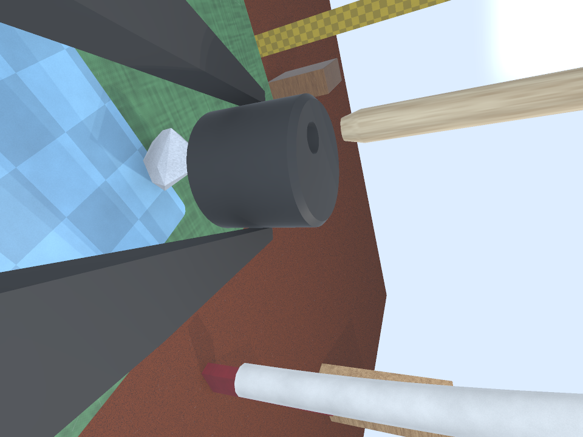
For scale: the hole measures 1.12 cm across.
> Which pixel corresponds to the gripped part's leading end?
(343, 129)
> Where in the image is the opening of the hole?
(313, 137)
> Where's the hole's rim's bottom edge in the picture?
(315, 154)
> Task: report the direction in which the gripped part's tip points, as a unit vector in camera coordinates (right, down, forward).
[-0.93, 0.07, 0.37]
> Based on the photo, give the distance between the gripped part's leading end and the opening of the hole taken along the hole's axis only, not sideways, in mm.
11 mm
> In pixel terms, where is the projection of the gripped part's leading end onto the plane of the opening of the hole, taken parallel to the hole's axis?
(312, 133)
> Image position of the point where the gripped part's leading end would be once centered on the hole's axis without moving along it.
(343, 133)
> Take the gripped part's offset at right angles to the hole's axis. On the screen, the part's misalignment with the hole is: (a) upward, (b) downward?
(a) upward
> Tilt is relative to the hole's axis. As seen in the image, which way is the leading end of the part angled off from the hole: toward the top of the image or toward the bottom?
bottom
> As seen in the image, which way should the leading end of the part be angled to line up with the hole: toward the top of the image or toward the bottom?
top
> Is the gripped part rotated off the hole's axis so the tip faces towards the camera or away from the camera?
towards
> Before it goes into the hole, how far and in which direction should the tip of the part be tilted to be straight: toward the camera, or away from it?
4° away from the camera
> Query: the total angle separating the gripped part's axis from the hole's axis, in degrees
4 degrees
